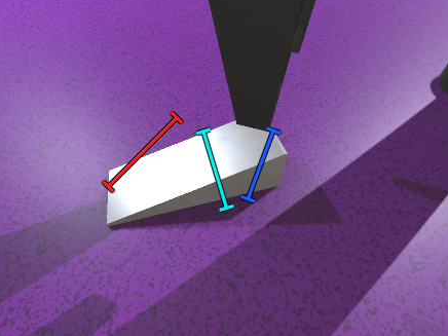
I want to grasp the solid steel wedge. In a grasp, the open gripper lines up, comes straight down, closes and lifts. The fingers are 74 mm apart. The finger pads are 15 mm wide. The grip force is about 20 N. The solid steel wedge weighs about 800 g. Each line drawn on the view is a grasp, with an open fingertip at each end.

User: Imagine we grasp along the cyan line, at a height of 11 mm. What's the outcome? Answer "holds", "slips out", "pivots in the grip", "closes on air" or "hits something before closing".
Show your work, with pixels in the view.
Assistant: Open fingertips: (203, 131) and (226, 207)
Way in: clear.
The fingers overlap it by 15 mm from their tips.
Width at the pads: 44 mm
Once gripped, the pads press on it head-on.
Weight: about 800 g
Center of mass: (214, 164), 0 mm horizontally from the middle of where it's gripped
The pads can hold that.
Answer: holds
